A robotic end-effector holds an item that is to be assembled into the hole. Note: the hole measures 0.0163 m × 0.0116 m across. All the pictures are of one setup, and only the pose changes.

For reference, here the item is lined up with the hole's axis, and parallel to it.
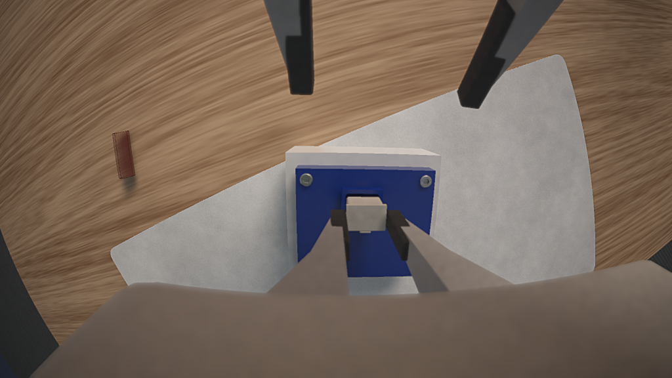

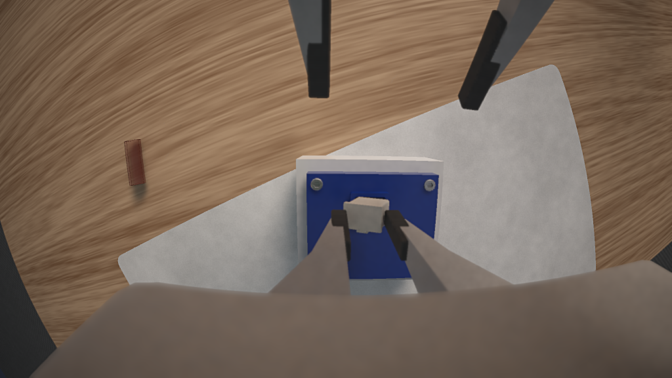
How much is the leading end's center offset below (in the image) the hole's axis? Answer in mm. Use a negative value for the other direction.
-2

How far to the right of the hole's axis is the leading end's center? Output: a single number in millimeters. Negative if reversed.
0

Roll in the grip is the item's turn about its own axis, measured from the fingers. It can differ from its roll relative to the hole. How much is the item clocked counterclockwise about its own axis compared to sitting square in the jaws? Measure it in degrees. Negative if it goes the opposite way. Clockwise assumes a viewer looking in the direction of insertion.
0

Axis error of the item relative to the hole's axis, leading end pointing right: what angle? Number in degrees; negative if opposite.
25

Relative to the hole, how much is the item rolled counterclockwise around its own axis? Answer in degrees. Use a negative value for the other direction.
0
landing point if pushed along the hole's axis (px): [369, 203]

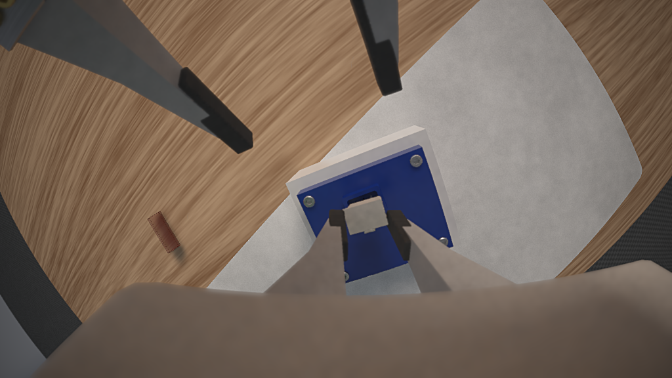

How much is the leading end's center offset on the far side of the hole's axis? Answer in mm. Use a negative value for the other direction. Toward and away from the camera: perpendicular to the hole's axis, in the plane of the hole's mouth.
-1

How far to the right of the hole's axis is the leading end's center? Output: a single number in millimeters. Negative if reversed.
1

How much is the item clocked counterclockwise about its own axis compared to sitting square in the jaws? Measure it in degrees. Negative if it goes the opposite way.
18

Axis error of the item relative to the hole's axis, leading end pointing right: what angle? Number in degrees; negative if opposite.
4

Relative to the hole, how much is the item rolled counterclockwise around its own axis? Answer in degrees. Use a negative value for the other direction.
-4
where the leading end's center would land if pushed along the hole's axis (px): [367, 203]

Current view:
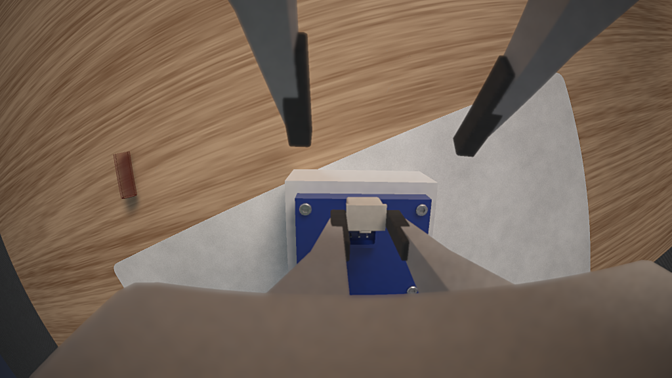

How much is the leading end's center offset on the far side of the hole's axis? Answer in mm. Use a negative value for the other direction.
-14

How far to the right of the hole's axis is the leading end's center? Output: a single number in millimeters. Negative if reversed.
5

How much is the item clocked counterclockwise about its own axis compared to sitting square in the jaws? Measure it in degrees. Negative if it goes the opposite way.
0

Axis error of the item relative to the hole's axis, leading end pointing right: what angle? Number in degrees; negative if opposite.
-1

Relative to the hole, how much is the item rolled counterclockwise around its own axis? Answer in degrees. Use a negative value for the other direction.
0
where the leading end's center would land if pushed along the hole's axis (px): [361, 205]

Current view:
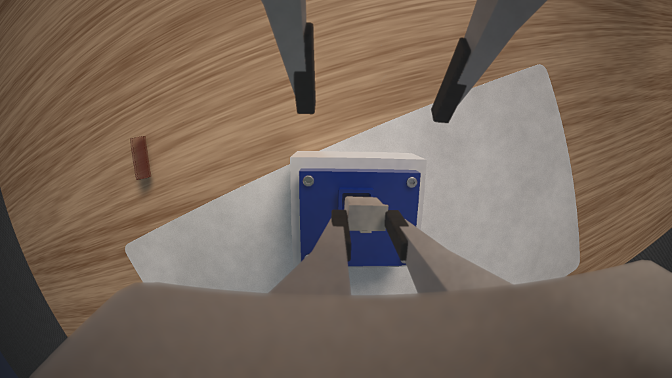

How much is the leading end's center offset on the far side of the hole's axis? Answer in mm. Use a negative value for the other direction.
-5

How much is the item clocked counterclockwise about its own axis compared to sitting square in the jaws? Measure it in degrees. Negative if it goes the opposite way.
-3

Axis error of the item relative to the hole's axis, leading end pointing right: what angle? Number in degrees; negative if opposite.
-6

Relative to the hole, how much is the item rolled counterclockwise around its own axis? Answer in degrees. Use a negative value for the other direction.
-3
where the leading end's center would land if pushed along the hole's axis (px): [356, 193]

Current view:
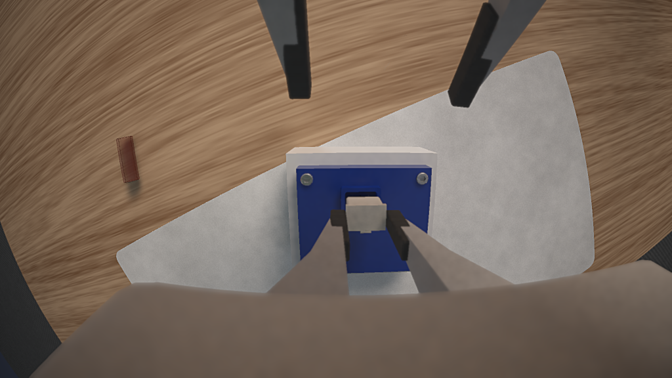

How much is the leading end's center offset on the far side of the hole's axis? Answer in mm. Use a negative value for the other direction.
0

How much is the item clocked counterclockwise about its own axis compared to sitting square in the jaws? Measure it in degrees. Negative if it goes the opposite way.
1

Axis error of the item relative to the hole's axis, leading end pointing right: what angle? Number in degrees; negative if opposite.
0

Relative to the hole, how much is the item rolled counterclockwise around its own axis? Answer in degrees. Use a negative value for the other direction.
0
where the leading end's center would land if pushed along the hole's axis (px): [361, 202]

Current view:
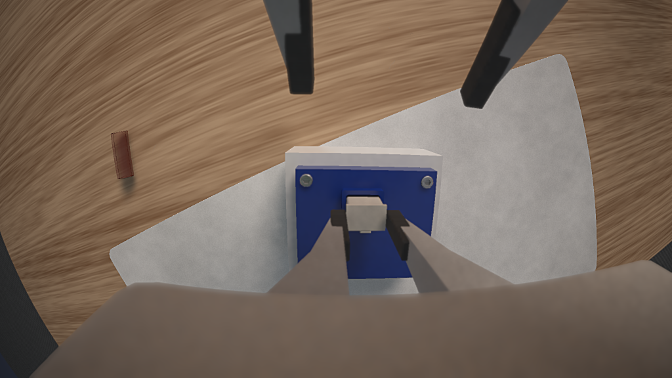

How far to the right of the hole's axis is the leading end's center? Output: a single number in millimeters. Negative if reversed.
0

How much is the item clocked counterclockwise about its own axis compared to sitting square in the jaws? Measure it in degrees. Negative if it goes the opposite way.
0

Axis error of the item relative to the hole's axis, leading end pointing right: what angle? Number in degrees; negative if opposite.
0

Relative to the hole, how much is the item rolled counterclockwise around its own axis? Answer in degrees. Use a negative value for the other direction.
0
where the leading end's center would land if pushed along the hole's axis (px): [362, 206]
